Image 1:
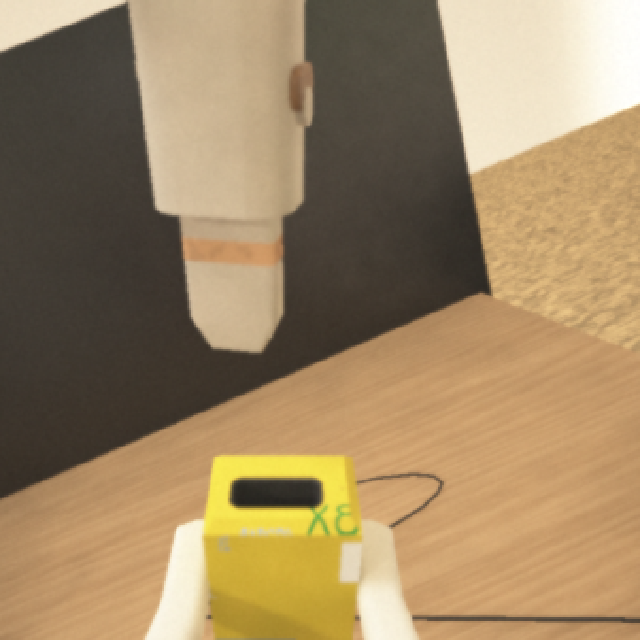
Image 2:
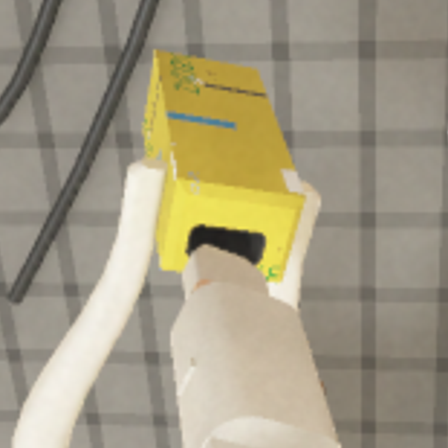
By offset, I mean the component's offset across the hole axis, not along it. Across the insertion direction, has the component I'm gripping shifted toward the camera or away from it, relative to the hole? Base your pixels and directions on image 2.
It has shifted toward the camera.

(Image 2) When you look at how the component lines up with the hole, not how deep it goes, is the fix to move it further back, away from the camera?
Yes

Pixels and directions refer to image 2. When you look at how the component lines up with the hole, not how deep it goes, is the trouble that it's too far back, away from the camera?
No

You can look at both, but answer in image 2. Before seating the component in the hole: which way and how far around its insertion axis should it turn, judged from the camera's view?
counterclockwise 13.3°

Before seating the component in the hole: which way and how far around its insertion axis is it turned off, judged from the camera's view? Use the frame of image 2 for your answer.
clockwise 13.3°

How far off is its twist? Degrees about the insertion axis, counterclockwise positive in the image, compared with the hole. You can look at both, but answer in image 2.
-13.3

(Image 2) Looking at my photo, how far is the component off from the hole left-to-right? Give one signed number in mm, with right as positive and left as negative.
-1.6 mm
